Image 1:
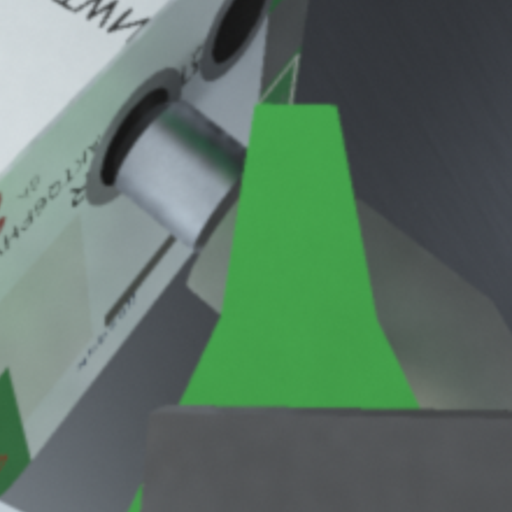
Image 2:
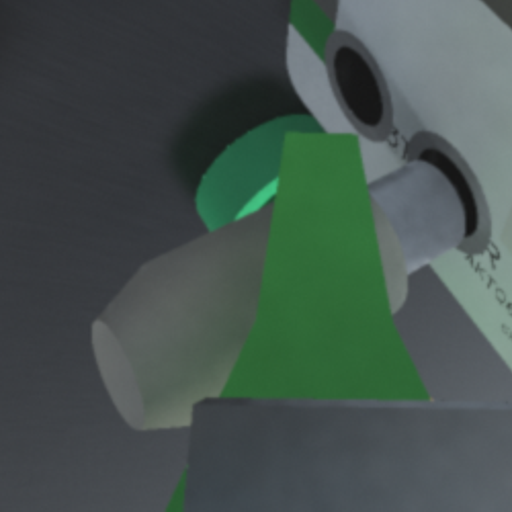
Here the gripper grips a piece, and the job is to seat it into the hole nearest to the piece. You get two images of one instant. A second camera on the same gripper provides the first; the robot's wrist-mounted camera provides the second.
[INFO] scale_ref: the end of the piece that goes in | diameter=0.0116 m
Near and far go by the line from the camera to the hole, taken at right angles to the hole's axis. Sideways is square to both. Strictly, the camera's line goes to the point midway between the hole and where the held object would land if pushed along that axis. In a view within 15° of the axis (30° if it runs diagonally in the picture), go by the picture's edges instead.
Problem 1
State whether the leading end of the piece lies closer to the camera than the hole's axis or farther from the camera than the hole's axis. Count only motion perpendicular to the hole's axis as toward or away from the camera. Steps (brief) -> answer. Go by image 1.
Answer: Image 1: tip at (140, 134), hole at (135, 136)
Image 2: tip at (441, 199), hole at (447, 192)
Let g be the gap along the axis, d the offset away from image 1's camera, and s the offset downward in image 1
s ≈ -0.4 mm
In image 1 it looks 0.4 mm out along the axis: 0.94 g + 0.35 d = 0.4
In image 2 it looks 0.4 mm across the axis (down is positive): -0.79 d + 0.62 s = 0.4
Solving: g = 0.7 mm, d = -0.8 mm
Answer: closer
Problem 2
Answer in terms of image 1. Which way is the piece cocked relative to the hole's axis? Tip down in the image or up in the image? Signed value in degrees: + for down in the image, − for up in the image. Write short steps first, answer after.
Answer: Tip at (140, 134)
30 mm back along its center line: (367, 317)
If it were straight, that would be at (384, 287)
The difference has a component of 34.9 px down in the image
At about 10.53 px/mm, that's 34.9 / 10.53 = 3.3 mm
Its tail end leans asin(3.3 / 30) = 6° that way, so its tip points up in the image
Answer: -6
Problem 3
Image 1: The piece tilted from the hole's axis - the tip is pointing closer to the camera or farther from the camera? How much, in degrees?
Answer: closer, 5 degrees
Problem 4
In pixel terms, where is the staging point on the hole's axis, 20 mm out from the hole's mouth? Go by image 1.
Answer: (291, 234)
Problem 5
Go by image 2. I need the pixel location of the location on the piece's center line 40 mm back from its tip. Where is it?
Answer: (167, 347)
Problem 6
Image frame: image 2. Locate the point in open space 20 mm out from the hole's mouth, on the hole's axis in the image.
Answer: (315, 261)
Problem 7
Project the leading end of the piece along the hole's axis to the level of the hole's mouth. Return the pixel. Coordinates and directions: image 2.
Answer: (445, 196)
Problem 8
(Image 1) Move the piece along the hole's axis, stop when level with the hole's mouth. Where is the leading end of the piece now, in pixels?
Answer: (135, 131)
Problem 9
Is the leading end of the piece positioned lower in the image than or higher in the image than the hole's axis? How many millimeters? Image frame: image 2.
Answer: lower, 0.4 mm
